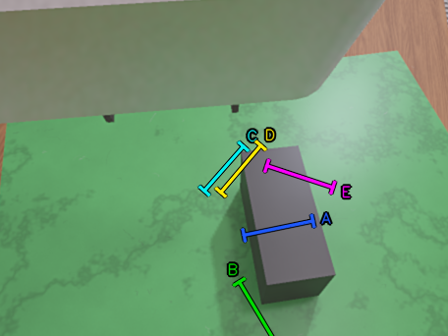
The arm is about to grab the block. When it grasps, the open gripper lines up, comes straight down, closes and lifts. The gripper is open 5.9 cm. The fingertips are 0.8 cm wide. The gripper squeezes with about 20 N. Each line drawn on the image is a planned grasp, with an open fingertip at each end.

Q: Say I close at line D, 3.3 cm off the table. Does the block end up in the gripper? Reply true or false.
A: false
